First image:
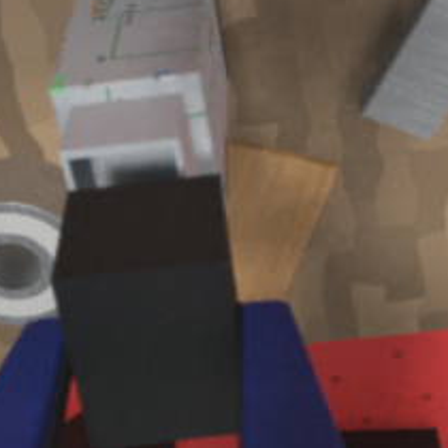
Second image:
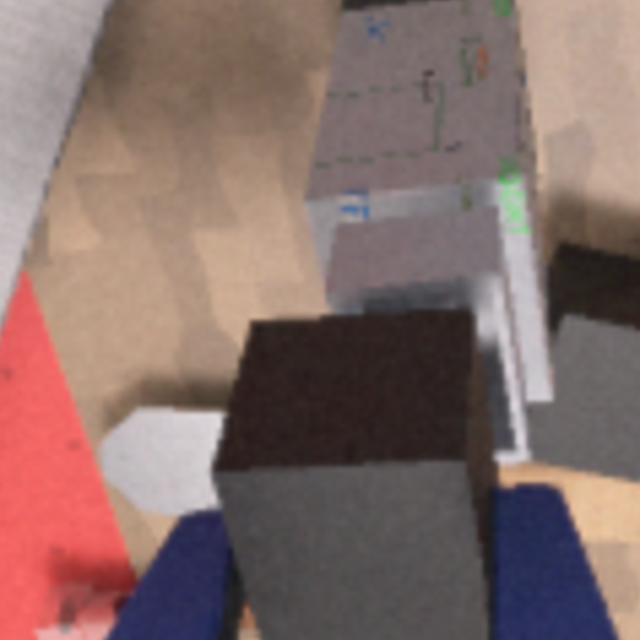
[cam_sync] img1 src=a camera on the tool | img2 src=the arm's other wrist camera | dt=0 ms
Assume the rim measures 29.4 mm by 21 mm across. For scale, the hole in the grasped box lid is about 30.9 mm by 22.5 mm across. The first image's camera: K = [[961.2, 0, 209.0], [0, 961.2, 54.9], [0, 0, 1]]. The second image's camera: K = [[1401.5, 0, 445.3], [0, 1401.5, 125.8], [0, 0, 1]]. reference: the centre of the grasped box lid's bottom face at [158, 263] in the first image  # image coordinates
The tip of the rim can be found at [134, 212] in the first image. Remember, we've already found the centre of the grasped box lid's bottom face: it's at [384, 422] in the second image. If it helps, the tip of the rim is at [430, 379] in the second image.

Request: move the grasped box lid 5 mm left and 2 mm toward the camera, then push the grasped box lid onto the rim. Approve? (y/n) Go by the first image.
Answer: No. Swing the grasped box lid's tail end 4° away from the camera, pivoting on its leading end. Then make that move, and guide it straight on.
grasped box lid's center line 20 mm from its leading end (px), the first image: [155, 346]
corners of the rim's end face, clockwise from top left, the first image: [58, 151], [178, 138], [204, 269], [93, 280]
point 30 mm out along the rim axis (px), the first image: [116, 337]
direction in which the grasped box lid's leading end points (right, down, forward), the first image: [-0.02, -0.43, 0.90]
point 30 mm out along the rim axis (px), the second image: [422, 564]
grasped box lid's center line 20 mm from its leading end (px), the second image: [365, 560]
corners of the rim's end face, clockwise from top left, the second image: [324, 292], [499, 273], [529, 461], [367, 477]
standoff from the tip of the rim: 11 mm
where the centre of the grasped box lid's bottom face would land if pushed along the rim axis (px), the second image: [389, 364]
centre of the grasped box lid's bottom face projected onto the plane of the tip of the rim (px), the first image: [162, 223]

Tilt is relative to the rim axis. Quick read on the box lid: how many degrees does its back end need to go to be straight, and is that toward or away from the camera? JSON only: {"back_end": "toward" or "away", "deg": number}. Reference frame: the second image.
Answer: {"back_end": "toward", "deg": 3}

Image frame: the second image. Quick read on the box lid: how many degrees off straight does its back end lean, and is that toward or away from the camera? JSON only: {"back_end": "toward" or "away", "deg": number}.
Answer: {"back_end": "away", "deg": 3}
